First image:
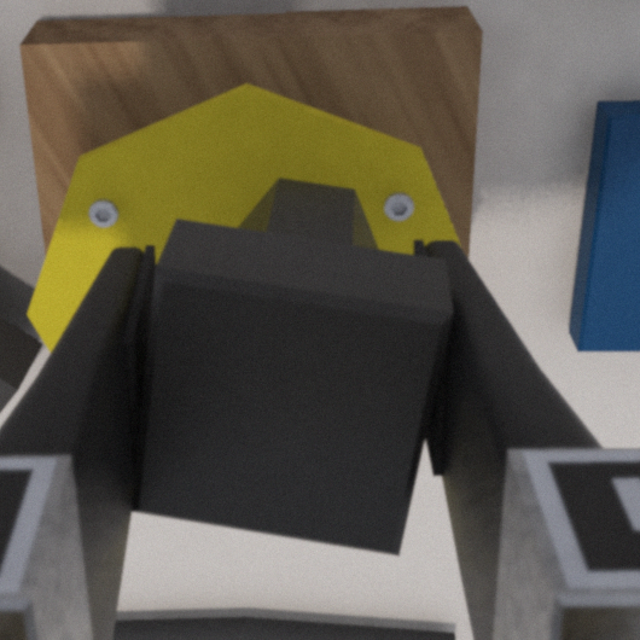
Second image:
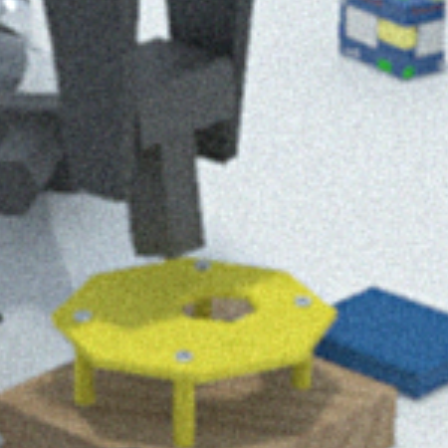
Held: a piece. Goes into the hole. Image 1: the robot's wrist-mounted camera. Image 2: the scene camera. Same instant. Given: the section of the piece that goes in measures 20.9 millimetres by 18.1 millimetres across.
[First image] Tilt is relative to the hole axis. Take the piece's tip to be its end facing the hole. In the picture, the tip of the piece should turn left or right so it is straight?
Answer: left
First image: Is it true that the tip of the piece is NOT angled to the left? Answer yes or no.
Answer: yes
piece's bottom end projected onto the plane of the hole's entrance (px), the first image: (305, 211)
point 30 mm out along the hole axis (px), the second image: (218, 192)
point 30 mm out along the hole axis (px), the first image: (308, 425)
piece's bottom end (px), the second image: (167, 243)
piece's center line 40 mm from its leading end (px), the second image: (151, 95)
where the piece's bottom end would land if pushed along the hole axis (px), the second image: (168, 284)
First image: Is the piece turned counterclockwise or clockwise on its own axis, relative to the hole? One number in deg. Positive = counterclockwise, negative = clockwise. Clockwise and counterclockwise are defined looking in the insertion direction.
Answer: -8.8
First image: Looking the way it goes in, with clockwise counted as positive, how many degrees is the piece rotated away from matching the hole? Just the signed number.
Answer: +8.8
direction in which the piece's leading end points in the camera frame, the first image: [0.11, -0.41, 0.91]
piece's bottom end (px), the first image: (307, 244)
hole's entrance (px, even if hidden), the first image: (303, 316)
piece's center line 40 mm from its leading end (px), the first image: (288, 381)
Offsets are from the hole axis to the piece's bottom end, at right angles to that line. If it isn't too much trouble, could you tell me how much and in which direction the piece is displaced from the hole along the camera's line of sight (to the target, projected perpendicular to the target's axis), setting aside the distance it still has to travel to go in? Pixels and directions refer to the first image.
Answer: 18 mm toward the camera
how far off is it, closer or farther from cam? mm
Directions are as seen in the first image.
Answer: closer, 18 mm
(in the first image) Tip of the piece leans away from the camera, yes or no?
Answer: Yes
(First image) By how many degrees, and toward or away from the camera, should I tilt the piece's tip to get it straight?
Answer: 3.4 degrees, toward the camera.
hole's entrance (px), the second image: (217, 304)
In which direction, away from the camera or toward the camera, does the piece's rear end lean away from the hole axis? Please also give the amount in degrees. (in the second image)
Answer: toward, 1.0°
